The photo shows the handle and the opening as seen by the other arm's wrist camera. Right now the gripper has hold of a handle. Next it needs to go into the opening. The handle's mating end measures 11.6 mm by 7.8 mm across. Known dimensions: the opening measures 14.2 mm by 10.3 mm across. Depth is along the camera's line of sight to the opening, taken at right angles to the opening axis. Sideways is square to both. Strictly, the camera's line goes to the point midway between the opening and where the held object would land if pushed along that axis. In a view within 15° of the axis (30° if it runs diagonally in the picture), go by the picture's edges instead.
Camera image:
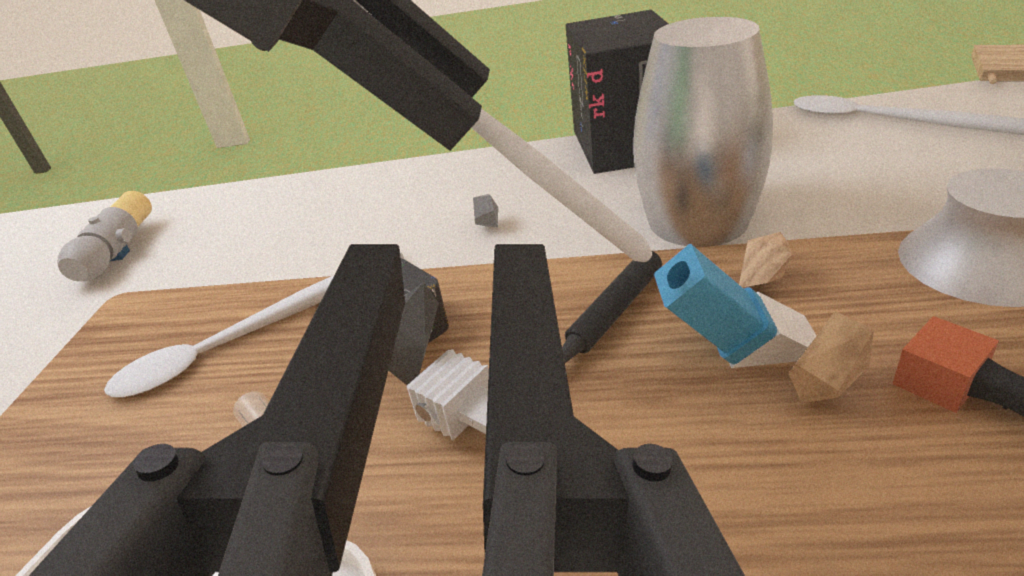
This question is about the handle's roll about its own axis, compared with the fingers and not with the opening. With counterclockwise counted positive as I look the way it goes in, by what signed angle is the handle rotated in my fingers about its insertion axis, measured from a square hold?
7.1°
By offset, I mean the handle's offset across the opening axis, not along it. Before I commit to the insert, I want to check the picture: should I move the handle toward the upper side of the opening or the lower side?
Move it toward the upper side in the picture.
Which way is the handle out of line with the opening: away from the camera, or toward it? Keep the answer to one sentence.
It is out of line toward the camera.
